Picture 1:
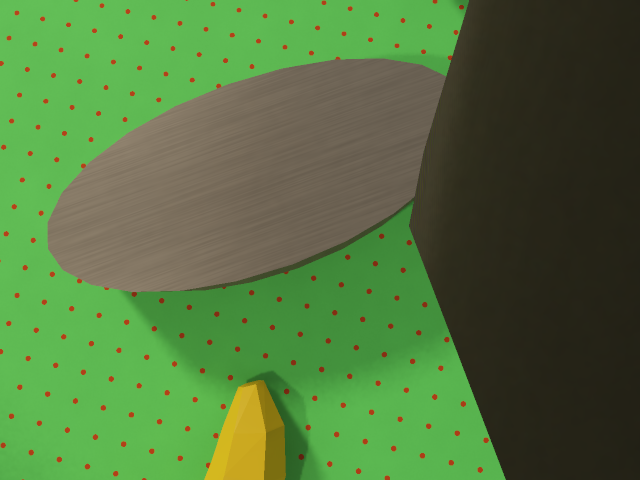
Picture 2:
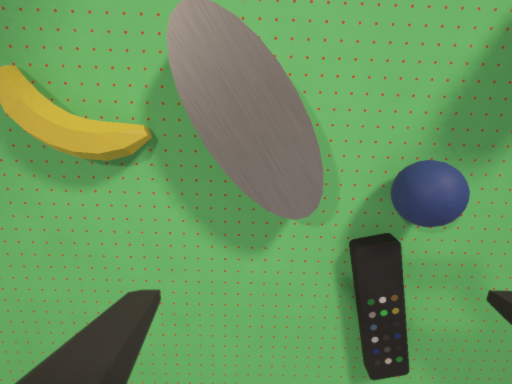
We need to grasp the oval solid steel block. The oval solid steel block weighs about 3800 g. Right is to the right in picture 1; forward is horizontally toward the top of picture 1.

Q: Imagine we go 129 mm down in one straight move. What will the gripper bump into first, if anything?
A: Nothing
